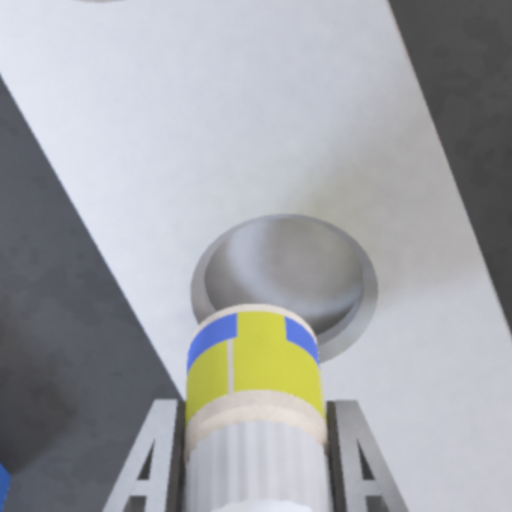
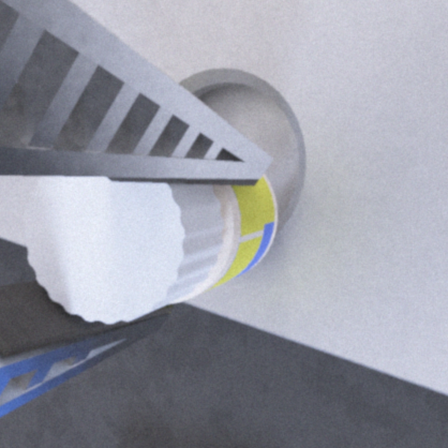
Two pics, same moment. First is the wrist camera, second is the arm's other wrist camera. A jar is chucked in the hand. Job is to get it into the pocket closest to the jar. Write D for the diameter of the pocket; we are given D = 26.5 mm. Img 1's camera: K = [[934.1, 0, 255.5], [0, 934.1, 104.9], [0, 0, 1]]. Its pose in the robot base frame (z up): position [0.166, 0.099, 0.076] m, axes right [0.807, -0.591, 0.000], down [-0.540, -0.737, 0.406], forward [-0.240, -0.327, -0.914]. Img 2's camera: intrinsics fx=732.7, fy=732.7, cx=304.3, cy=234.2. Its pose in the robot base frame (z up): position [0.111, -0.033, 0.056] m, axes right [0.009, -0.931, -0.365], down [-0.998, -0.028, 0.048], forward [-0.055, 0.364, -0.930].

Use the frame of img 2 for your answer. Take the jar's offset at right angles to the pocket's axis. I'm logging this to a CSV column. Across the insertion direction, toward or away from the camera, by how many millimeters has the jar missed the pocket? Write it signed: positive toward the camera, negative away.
2
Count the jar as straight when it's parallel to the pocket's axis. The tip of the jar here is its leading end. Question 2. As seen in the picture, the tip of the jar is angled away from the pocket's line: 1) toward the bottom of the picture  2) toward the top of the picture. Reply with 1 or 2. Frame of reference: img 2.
2
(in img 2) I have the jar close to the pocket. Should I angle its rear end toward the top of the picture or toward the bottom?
Top
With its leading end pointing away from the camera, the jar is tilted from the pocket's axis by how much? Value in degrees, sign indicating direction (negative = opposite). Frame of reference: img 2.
7.3
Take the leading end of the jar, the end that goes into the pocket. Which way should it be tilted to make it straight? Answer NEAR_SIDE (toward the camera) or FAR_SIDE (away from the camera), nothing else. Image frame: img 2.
NEAR_SIDE
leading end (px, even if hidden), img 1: [252, 342]
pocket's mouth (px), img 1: [284, 295]
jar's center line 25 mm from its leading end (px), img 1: [257, 476]
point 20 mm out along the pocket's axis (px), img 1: [288, 378]
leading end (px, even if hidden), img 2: [217, 212]
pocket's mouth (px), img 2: [218, 163]
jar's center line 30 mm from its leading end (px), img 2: [126, 231]
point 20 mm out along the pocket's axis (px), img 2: [149, 156]
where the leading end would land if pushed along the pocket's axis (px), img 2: [229, 212]
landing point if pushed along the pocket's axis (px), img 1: [252, 327]
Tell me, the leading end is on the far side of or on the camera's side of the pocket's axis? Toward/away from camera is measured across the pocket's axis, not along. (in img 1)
far side
